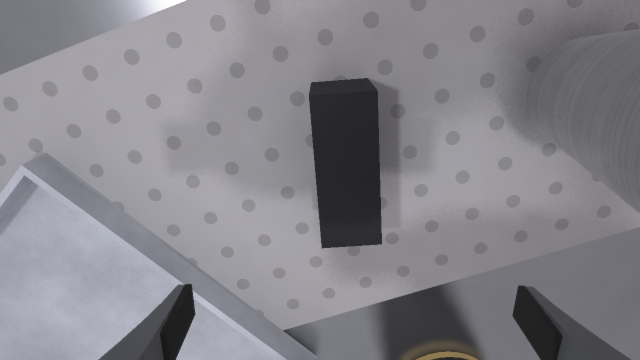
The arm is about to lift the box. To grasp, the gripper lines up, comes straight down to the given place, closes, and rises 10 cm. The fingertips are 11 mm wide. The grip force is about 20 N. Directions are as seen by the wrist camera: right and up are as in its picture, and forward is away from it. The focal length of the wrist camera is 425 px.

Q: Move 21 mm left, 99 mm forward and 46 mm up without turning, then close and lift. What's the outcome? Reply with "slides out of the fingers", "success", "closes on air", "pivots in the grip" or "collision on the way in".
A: success

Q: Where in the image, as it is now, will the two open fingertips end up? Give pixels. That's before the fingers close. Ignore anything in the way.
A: [209, 159] and [389, 160]

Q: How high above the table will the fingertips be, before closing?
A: 14 mm

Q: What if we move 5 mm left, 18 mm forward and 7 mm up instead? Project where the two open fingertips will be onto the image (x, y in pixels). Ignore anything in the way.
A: [195, 263] and [476, 264]

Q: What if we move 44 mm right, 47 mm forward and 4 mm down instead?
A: [335, 275] and [569, 276]

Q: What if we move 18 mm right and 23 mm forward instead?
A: [263, 280] and [535, 281]

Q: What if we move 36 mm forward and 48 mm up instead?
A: [221, 147] and [471, 148]

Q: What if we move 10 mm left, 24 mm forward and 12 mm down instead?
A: [185, 312] and [454, 313]

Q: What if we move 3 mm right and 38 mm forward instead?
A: [230, 271] and [476, 272]

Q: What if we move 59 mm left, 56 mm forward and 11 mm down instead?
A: [96, 287] and [318, 288]

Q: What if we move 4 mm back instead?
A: [189, 302] and [520, 304]
